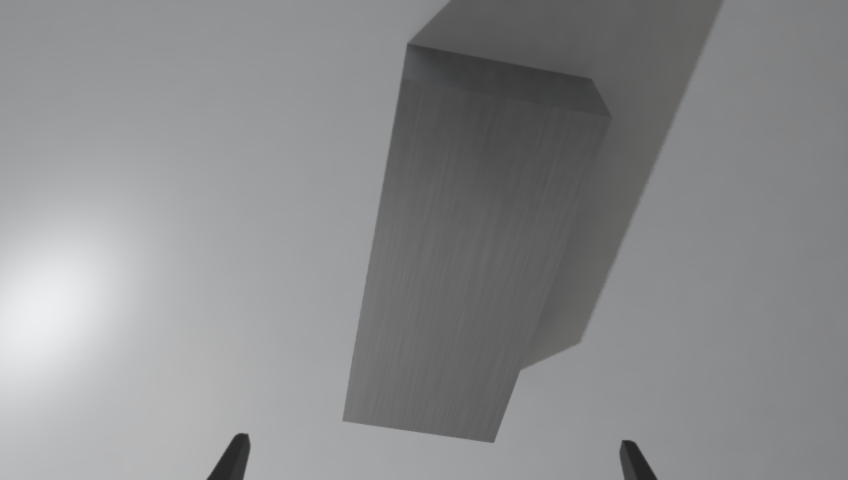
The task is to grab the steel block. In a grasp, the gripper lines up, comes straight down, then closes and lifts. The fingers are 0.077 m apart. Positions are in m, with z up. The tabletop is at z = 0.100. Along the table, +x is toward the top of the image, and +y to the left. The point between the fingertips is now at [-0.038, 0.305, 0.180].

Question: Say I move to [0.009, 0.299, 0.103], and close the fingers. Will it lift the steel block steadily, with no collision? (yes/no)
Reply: no

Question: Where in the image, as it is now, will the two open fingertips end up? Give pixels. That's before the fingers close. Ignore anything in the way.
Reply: [316, 87] and [607, 90]

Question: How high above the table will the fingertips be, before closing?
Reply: 0.003 m
